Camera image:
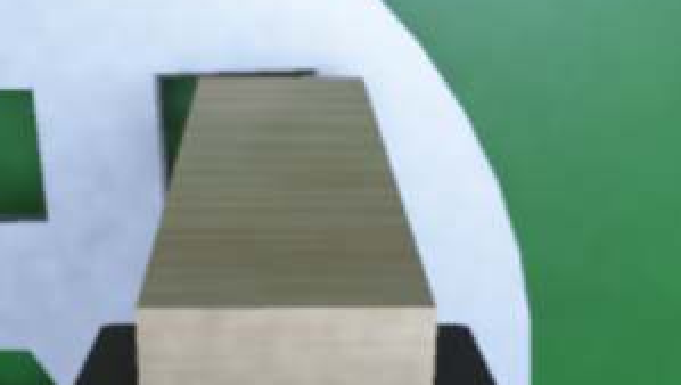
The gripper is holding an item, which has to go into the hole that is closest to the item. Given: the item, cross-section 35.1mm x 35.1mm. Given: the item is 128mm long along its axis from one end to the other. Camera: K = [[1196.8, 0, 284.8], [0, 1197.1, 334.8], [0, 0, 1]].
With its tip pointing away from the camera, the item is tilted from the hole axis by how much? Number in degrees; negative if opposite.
0
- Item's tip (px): (281, 156)
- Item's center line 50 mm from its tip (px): (282, 231)
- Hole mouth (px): (239, 150)
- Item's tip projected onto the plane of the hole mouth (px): (281, 138)
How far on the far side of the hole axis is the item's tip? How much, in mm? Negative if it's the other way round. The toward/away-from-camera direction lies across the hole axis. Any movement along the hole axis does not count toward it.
-3.9
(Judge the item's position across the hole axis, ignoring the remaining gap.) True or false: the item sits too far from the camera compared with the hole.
False
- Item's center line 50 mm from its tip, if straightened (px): (280, 232)
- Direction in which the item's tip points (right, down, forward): [-0.01, -0.41, 0.91]
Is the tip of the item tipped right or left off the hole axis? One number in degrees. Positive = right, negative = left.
0
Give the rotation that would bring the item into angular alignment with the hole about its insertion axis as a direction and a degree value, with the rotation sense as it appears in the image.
anticlockwise 2 deg
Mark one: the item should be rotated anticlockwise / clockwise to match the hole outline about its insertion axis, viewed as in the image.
anticlockwise
